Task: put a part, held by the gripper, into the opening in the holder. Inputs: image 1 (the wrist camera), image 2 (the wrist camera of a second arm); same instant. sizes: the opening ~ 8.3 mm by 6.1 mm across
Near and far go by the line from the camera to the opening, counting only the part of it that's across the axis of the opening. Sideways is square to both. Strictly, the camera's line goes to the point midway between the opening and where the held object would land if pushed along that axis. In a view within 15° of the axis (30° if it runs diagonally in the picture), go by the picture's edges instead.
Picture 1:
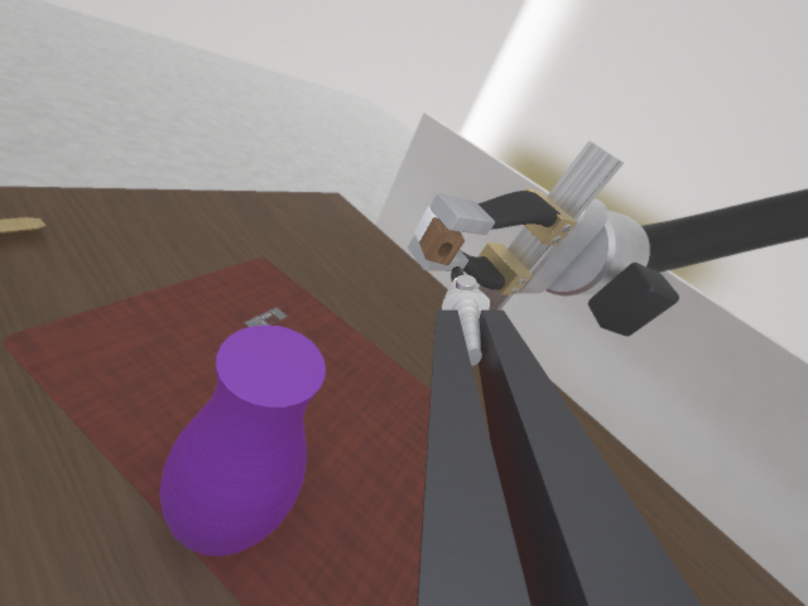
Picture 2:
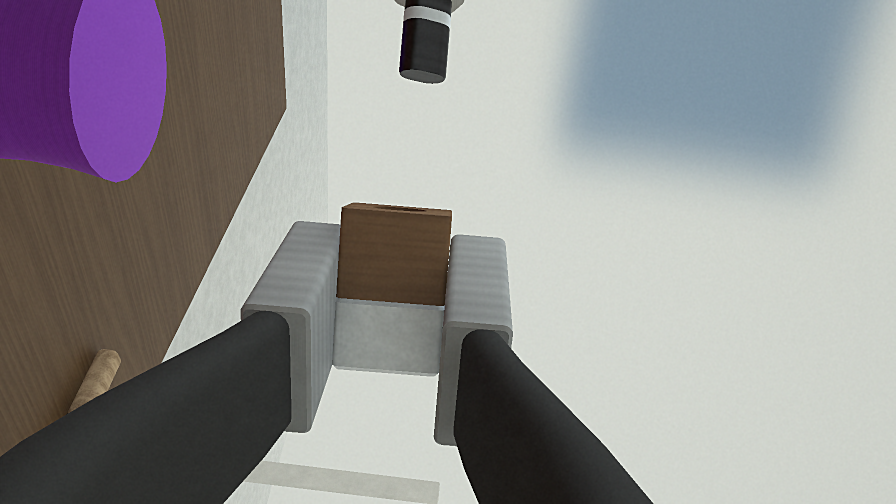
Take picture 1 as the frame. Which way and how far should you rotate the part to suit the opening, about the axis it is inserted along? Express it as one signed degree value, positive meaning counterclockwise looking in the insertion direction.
-23°
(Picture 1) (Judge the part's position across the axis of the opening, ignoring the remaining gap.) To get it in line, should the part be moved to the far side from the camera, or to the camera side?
To the far side from the camera, 3 mm.
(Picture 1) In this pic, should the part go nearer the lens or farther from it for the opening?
Farther
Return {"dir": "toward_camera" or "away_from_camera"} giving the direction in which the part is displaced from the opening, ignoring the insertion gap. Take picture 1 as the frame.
{"dir": "toward_camera"}
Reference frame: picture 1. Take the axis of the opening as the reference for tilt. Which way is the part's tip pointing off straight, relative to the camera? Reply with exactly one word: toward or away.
away
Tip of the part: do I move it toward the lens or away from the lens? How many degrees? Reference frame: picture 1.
Toward the lens, 10°
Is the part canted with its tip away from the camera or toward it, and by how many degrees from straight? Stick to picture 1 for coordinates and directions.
Tip away from the camera, 10°
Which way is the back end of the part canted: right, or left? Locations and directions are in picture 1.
It's canted left.
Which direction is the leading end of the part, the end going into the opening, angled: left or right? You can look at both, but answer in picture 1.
right
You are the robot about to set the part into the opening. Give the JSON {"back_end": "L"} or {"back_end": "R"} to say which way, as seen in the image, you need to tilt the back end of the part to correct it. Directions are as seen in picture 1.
{"back_end": "R"}
